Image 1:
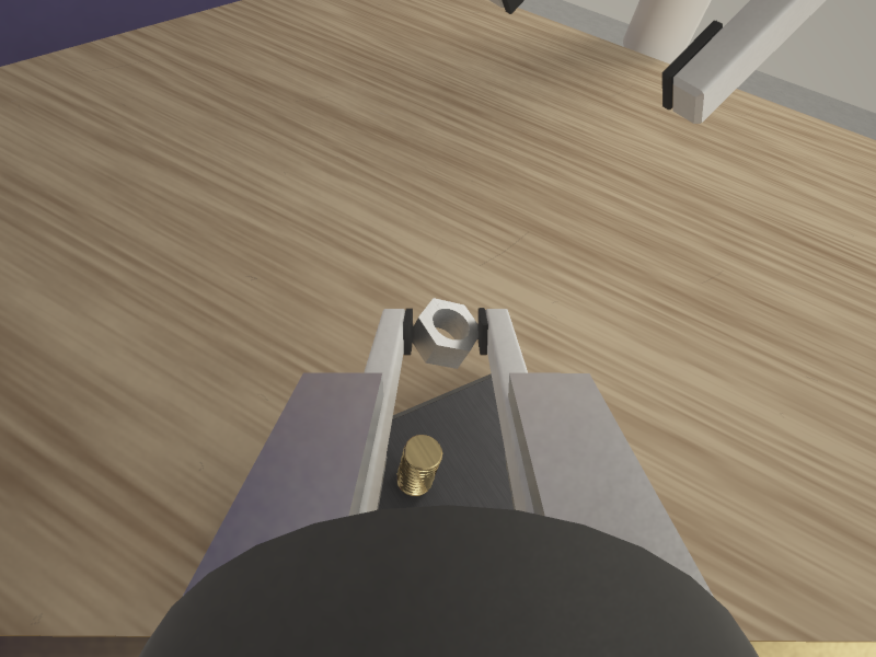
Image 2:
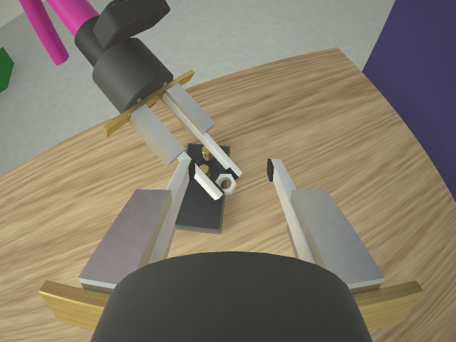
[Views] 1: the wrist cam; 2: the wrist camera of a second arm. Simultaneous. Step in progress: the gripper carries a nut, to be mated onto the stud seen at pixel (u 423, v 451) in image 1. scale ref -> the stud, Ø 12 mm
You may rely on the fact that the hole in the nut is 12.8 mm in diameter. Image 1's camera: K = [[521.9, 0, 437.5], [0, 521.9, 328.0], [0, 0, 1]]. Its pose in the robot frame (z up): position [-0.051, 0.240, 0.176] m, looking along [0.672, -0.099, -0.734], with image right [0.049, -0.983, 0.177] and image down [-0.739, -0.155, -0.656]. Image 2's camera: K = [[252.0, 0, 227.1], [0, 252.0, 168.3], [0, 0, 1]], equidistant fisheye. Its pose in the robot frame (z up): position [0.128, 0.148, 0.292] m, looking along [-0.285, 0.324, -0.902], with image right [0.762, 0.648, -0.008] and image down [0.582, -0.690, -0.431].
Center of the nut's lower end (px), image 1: [439, 342]
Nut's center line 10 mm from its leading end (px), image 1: [451, 324]
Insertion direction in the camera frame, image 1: [-0.18, 0.66, 0.73]
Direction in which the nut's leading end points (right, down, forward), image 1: [-0.37, 0.60, 0.71]
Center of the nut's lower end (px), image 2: [226, 185]
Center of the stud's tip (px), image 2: [203, 168]
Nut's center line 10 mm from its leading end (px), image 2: [225, 183]
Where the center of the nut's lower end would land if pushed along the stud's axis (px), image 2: [226, 188]
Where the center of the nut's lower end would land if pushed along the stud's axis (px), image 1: [434, 359]
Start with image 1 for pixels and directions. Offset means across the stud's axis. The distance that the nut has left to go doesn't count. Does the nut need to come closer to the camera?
Yes.
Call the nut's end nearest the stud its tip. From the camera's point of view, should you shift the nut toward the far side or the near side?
The near side
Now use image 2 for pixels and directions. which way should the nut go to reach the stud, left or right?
left
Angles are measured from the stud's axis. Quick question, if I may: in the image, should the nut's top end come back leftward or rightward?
It should come back 9° rightward.
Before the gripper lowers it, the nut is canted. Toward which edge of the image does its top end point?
Left
